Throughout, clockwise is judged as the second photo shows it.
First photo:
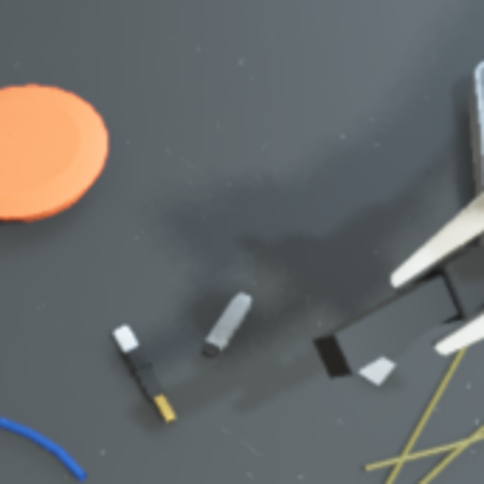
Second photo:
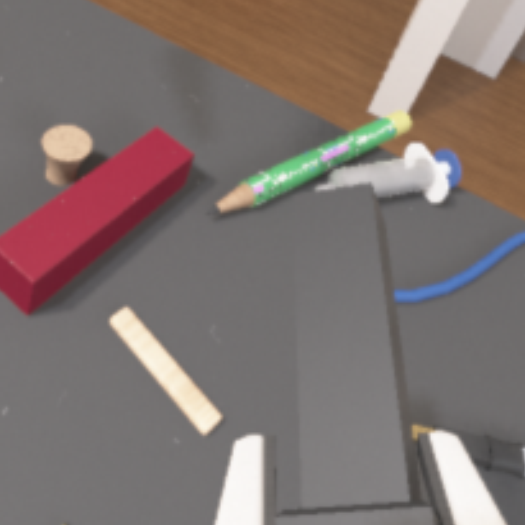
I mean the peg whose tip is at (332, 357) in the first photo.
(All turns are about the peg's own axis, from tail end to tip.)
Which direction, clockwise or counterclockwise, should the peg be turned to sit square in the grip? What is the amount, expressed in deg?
16° clockwise

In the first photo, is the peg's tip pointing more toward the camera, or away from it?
toward

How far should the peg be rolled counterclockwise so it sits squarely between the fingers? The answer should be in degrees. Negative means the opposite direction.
-16
